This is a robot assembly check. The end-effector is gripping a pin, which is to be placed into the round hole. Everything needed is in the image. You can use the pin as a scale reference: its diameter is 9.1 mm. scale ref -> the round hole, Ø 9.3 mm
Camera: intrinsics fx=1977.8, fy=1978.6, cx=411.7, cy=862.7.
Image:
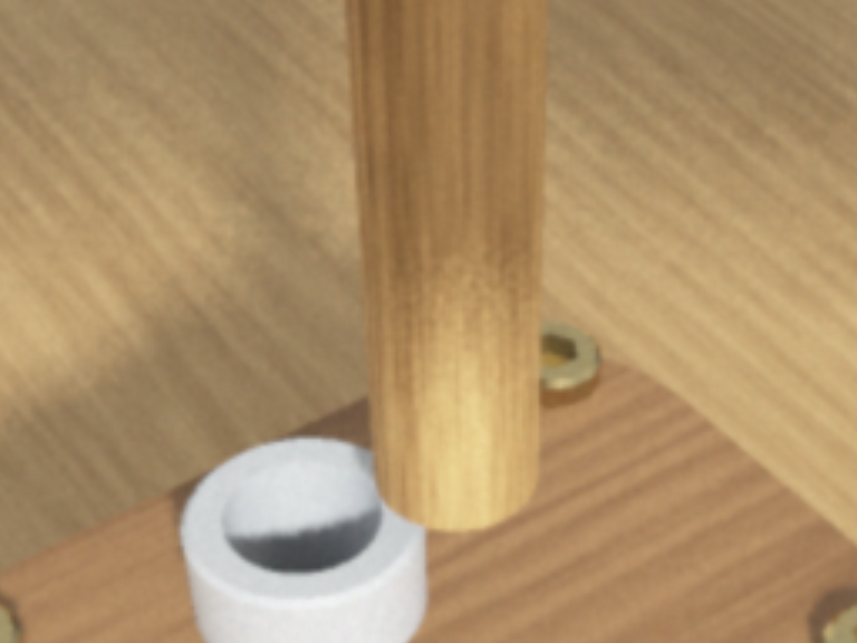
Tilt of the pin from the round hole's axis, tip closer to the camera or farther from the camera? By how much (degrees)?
1 degree closer
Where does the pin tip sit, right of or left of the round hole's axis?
right
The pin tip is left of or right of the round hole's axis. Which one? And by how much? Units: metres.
0.0088 m right
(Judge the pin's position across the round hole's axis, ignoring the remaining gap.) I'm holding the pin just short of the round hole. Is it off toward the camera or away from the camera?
It's off toward the camera.
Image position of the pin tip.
[455, 474]
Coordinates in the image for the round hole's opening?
[301, 516]
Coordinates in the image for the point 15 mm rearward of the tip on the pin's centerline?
[450, 243]
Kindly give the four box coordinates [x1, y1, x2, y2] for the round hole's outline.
[221, 461, 382, 574]
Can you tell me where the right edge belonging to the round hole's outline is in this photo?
[382, 511]
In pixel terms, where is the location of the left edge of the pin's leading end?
[374, 479]
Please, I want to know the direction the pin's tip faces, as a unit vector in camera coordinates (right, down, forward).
[0.03, 0.61, 0.79]
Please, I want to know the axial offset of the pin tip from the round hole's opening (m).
0.0038
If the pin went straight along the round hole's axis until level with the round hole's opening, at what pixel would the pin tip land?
[456, 523]
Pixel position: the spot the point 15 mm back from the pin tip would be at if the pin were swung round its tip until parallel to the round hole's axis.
[451, 246]
